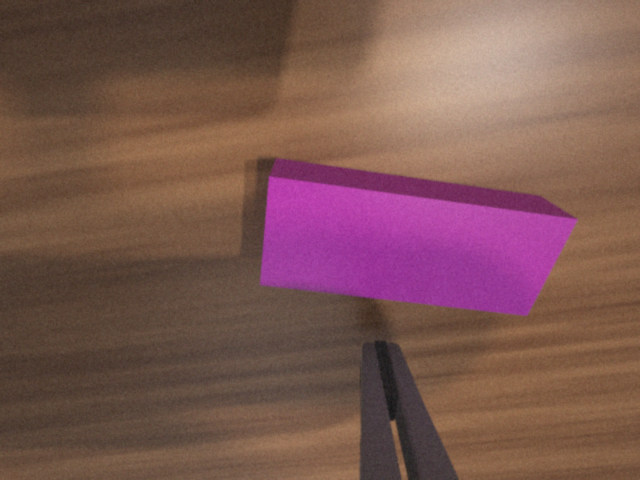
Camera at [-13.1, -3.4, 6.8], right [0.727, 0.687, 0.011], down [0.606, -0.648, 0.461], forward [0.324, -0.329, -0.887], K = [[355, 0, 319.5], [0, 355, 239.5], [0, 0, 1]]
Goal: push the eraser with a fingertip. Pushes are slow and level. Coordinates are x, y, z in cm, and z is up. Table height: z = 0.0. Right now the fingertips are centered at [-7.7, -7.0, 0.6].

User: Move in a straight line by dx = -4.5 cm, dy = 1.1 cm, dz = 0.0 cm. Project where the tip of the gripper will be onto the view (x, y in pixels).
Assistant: [260, 202]

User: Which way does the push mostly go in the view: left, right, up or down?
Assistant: up

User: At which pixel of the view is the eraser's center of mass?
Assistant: [404, 238]

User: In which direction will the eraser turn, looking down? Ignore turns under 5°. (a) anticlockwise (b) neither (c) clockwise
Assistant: c
